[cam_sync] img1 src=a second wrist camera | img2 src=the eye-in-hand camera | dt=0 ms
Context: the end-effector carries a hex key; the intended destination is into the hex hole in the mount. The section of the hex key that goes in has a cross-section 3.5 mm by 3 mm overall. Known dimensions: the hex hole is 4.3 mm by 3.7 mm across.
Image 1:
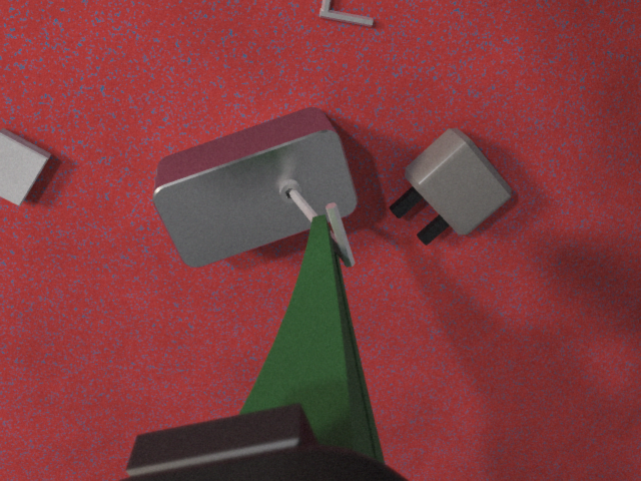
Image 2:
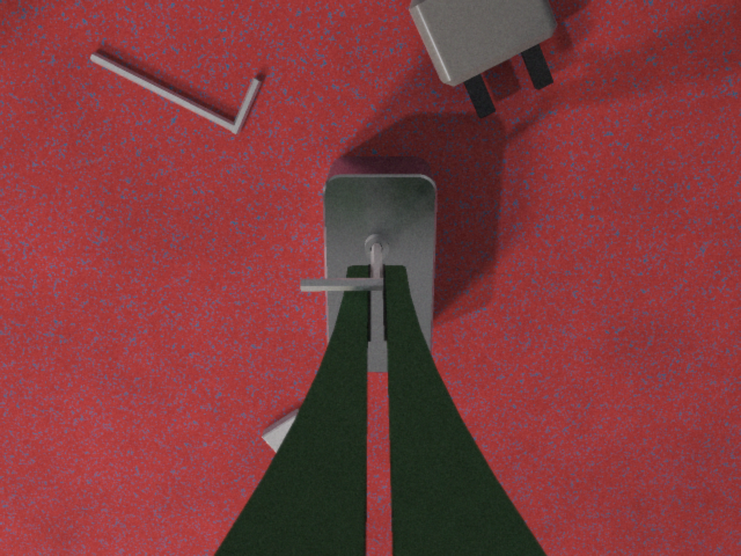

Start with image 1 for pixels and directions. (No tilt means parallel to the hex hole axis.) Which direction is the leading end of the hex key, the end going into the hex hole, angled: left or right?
left

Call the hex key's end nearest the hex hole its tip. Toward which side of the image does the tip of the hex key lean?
Left

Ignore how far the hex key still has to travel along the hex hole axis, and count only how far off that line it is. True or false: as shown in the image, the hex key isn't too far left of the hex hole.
True

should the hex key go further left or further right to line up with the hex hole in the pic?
further left

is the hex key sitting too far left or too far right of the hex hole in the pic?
too far right
